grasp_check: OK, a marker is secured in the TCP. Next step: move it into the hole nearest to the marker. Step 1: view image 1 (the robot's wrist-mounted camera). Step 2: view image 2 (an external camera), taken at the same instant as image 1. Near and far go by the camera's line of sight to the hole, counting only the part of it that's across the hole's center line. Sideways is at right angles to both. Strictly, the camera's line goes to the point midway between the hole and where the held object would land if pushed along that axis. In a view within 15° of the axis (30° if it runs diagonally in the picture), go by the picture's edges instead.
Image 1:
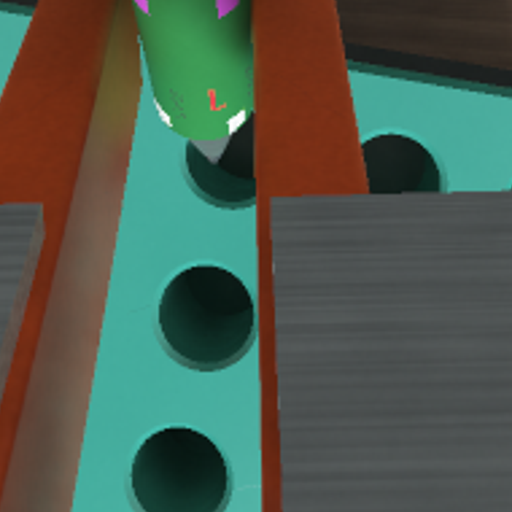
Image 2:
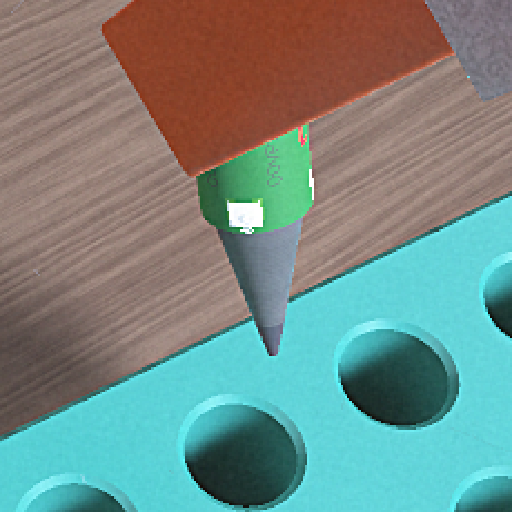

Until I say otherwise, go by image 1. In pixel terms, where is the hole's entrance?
(232, 154)
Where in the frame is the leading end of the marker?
(214, 159)
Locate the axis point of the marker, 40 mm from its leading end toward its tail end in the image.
(197, 34)
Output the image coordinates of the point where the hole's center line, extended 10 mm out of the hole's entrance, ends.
(226, 160)
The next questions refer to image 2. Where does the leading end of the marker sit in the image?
(273, 353)
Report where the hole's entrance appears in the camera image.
(241, 451)
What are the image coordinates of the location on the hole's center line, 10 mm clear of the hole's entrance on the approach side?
(255, 421)
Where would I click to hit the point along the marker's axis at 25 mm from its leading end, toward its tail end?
(255, 191)
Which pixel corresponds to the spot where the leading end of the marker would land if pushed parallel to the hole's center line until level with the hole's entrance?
(232, 442)
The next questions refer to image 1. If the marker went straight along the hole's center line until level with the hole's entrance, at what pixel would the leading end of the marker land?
(231, 143)
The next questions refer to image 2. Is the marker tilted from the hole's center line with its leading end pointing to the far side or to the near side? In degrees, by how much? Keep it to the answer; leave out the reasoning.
near side, 15 degrees
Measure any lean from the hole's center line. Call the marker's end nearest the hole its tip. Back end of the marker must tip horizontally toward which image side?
Right
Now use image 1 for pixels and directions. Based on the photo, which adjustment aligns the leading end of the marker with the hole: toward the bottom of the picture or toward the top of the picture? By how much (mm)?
down, 1.9 mm
